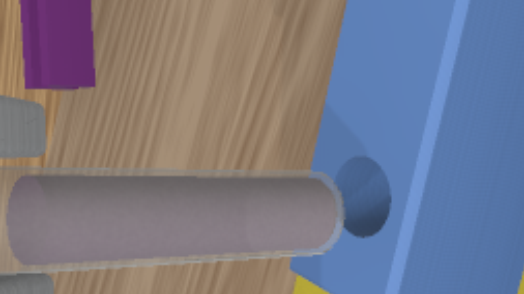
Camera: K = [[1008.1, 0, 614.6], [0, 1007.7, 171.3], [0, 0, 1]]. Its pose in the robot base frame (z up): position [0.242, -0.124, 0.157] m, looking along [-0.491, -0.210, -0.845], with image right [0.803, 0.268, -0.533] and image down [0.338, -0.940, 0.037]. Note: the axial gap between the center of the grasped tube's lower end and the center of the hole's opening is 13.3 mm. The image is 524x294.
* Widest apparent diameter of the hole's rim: 82 px
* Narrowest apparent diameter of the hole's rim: 58 px
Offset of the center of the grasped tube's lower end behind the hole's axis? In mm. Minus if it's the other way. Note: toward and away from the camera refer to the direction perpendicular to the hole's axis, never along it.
-3.5
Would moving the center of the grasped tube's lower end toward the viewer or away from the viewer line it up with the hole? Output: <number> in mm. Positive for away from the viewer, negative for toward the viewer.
3.5
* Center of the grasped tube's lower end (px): [320, 212]
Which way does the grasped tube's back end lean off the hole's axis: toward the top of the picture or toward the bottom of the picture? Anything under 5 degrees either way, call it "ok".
ok
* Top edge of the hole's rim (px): [357, 156]
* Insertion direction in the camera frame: [0.53, -0.04, 0.85]
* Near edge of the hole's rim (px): [390, 194]
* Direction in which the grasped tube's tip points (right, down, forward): [0.59, 0.01, 0.80]
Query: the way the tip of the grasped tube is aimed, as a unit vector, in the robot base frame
[0.08, -0.02, -1.00]
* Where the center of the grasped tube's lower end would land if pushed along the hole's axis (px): [375, 207]
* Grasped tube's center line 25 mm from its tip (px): [189, 216]
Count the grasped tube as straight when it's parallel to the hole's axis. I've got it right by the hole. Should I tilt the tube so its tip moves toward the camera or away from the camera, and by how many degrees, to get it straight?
Tip away from the camera, 4°
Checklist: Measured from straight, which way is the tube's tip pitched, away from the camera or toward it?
The tip is pitched 4° toward the camera.
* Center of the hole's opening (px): [361, 196]
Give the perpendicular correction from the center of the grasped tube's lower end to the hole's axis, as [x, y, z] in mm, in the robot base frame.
[-4.2, 0.7, 0.0]
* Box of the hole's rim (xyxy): [332, 156, 390, 237]
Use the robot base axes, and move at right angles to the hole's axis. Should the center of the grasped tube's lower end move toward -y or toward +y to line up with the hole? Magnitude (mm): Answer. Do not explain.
0.7 mm +y
